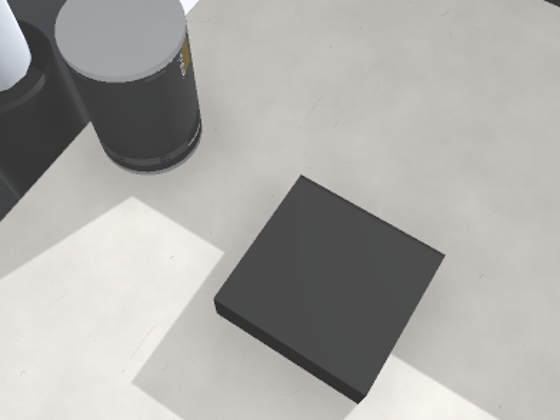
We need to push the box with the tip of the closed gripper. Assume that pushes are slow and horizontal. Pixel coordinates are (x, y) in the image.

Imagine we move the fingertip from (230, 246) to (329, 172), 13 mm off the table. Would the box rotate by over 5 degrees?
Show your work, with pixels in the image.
In the image, it goes mostly right.
The center of mass is at (328, 284).
The push's line passes above the center of mass.
Pushing right, above the center of mass, turns it clockwise.
Answer: Yes.
